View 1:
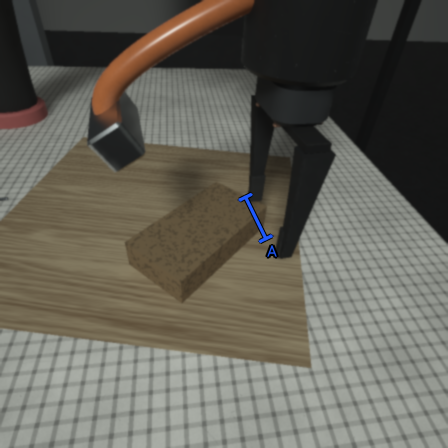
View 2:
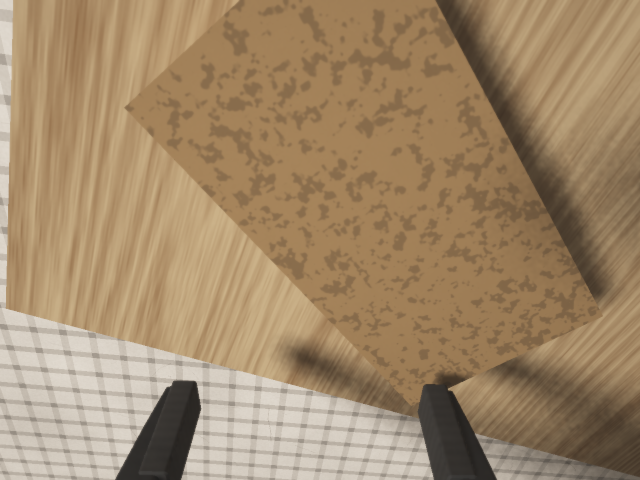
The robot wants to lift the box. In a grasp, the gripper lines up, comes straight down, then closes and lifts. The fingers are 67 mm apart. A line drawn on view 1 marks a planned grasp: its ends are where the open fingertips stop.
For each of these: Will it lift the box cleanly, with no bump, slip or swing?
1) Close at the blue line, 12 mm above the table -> No
